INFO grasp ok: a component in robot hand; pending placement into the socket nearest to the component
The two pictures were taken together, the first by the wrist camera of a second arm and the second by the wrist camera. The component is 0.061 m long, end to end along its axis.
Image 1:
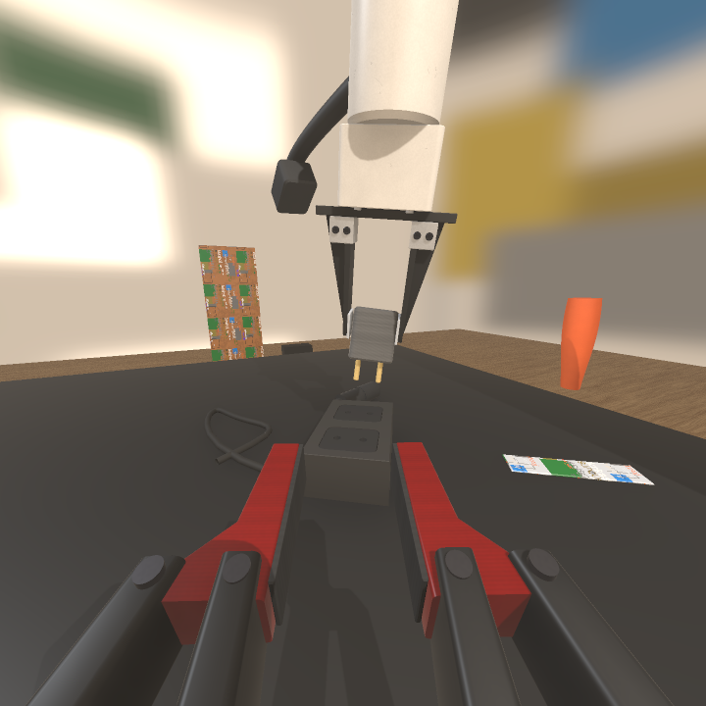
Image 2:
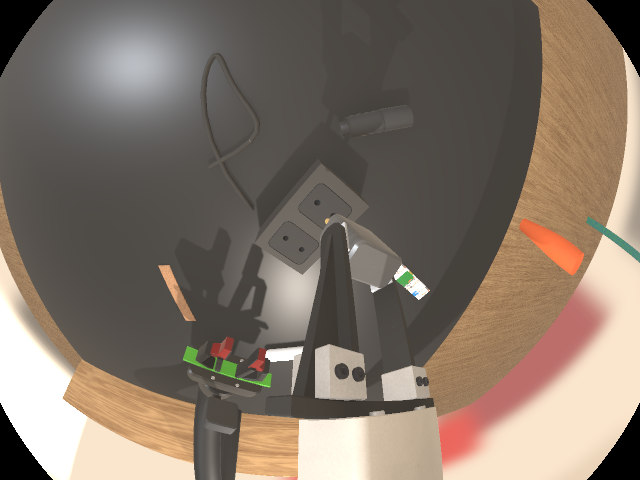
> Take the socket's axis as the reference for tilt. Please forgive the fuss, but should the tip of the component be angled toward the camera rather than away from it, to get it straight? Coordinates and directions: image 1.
No

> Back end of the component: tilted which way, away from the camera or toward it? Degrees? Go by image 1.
Away from the camera, 8°

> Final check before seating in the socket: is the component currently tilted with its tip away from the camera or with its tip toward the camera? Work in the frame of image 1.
It is tilted with its tip 8° toward the camera.

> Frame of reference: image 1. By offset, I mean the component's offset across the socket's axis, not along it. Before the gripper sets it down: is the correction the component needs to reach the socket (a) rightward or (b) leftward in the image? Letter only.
b

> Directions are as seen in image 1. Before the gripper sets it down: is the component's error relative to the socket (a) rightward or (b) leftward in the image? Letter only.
a

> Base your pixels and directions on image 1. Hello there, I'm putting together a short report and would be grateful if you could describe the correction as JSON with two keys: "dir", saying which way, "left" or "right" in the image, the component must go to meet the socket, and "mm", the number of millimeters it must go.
{"dir": "left", "mm": 7.0}

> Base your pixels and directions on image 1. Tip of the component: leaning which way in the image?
Left

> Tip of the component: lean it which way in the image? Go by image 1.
Right

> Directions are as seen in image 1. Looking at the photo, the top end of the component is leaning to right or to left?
right
